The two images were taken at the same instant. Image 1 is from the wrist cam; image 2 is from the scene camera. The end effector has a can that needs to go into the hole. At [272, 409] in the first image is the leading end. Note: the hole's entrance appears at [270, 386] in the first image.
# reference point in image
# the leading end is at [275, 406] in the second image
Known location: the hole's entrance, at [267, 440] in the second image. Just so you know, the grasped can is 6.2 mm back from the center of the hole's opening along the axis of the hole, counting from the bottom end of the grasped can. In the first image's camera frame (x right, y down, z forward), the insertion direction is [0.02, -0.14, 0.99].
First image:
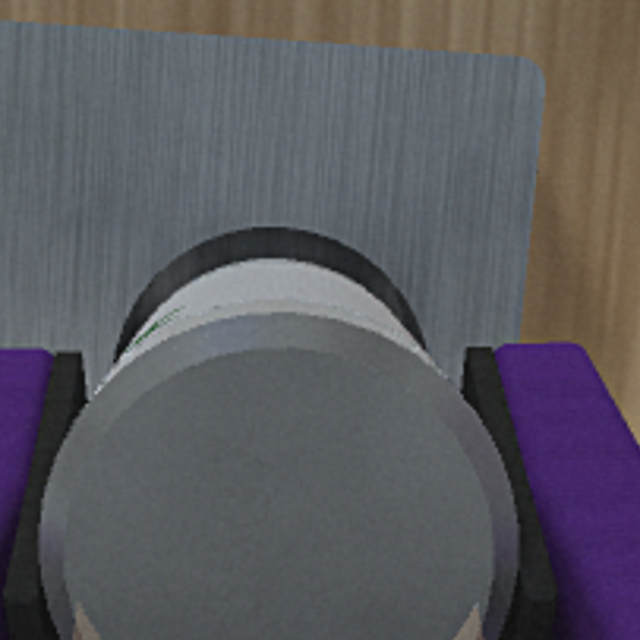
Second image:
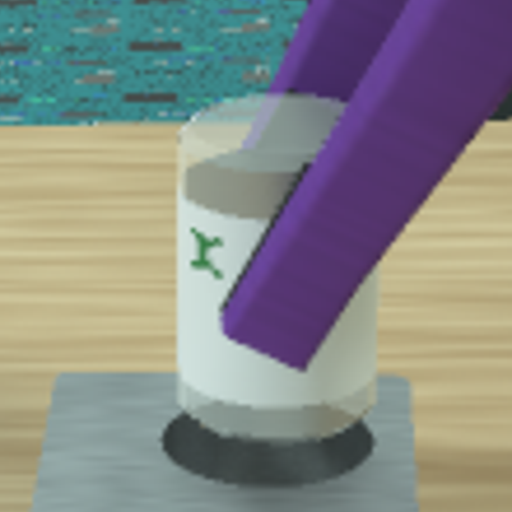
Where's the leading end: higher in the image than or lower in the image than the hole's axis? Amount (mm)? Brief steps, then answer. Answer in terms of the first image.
Leading end at [272, 409], hole at [270, 386]
Gap along the axis ≈ 6.2 mm
Pushed straight in, it lands at [271, 398]
Its miss has a component of 12.2 px toward the bottom of the picture
Scale that way ≈ 8.94 px/mm
Offset = 12.2 / 8.94 = 1.4 mm
Answer: 1.4 mm lower

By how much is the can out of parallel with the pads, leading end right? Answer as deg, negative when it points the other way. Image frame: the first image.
0
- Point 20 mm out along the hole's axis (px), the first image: [273, 424]
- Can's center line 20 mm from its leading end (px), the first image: [273, 453]
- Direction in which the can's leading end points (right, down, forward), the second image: [0.07, 0.89, 0.45]
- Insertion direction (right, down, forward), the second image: [0.07, 0.89, 0.44]
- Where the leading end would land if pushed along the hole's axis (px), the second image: [275, 440]
